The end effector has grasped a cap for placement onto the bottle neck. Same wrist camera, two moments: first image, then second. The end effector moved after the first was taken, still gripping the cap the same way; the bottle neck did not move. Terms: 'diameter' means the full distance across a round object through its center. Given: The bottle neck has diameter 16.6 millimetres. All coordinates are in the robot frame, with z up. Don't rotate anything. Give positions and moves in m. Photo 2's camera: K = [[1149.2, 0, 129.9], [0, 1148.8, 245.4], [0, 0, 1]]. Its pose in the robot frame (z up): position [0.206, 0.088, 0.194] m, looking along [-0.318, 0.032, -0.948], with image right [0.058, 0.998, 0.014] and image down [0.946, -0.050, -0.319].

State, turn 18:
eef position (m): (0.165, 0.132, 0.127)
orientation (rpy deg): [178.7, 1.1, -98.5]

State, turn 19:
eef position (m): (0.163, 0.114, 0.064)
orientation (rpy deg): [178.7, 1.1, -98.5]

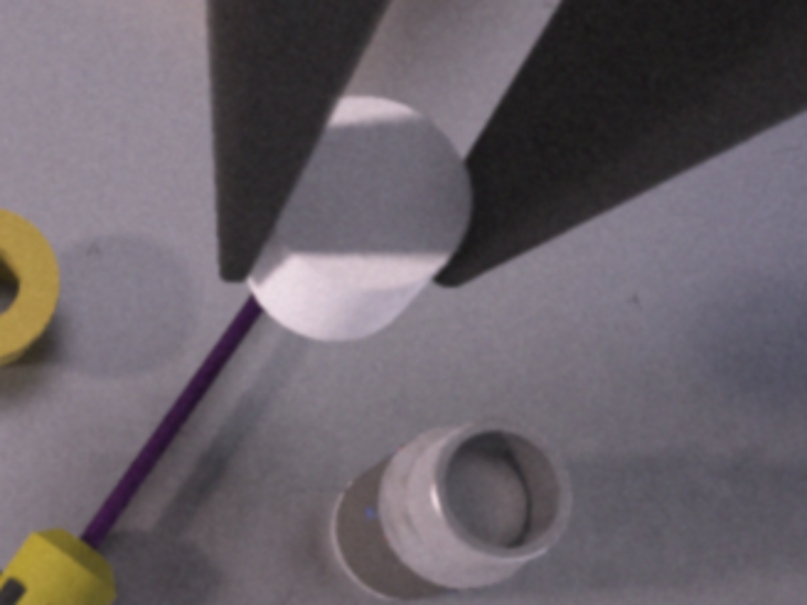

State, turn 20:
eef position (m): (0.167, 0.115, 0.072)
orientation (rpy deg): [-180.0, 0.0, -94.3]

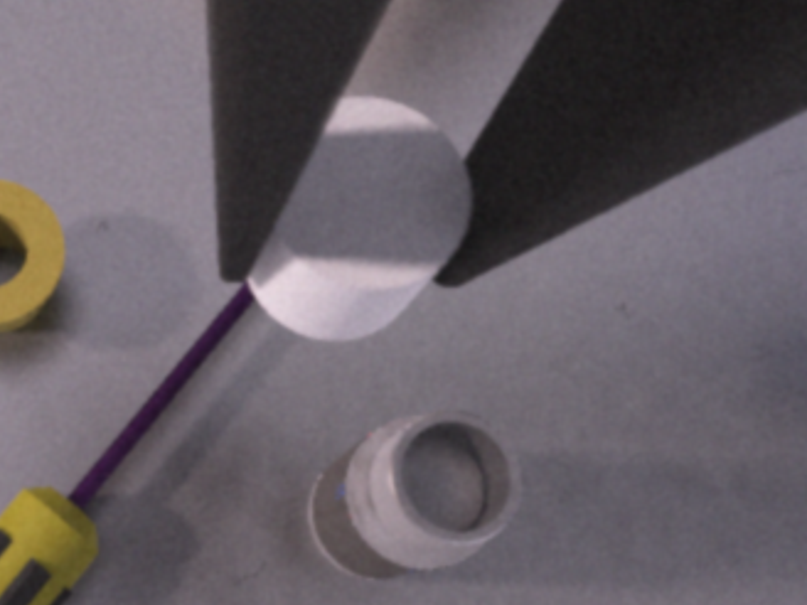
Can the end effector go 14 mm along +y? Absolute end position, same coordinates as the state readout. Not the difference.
(0.167, 0.129, 0.072)

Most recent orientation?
[-180.0, 0.0, -94.3]
